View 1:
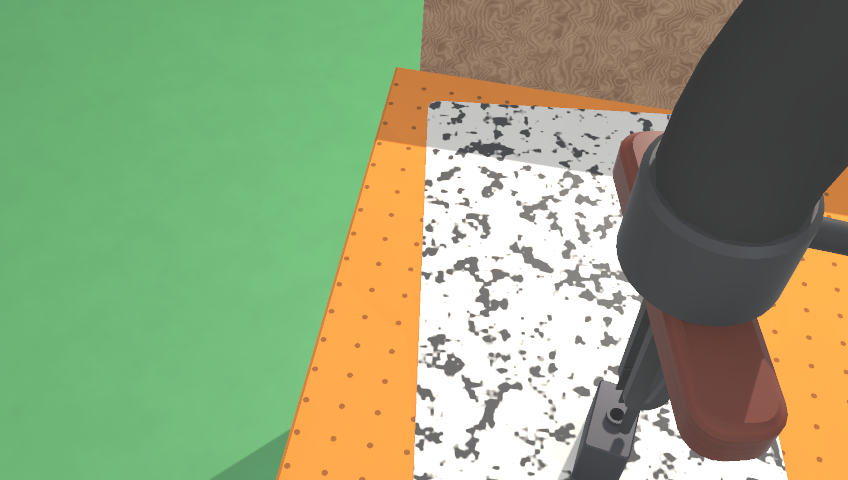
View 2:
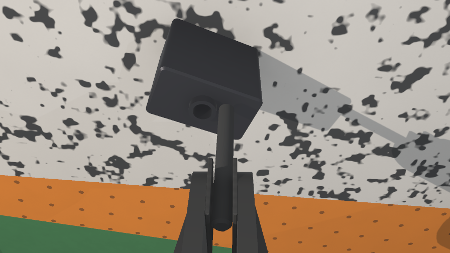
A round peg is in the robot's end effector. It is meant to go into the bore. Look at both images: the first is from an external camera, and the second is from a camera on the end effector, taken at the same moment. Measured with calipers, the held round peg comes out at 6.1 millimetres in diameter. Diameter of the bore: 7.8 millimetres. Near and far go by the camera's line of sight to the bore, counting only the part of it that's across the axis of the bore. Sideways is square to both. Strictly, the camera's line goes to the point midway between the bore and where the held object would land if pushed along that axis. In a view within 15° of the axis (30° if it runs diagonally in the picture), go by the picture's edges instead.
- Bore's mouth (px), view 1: [617, 414]
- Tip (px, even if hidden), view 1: [624, 430]
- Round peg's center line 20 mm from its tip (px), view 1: [632, 411]
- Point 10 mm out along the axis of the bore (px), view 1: [621, 405]
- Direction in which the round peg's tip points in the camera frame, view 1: [-0.06, 0.63, 0.77]
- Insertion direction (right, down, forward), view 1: [-0.05, 0.62, 0.78]
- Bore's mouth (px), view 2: [202, 111]
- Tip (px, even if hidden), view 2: [226, 108]
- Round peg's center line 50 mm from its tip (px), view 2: [221, 216]
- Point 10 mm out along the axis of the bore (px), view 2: [200, 128]
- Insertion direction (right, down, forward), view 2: [0.02, -0.67, 0.74]
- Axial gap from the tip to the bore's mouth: 0.1 mm
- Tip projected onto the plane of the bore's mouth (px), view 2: [226, 108]
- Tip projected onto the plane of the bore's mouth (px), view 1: [624, 430]
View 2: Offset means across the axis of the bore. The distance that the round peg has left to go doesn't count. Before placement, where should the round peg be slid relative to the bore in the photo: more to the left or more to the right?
It should be slid more to the left.
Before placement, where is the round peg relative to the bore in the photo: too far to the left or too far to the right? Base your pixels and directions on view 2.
It's too far to the right.
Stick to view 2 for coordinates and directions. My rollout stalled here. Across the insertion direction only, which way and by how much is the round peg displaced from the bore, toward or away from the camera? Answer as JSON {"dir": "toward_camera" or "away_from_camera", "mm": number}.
{"dir": "toward_camera", "mm": 2.6}
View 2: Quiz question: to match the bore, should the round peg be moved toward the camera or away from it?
Away from it
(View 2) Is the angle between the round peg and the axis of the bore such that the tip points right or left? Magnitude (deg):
Right, 1°
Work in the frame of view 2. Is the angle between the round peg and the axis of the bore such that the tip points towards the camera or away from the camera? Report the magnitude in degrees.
0°
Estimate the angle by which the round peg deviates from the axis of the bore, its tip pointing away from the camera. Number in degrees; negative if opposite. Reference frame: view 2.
0
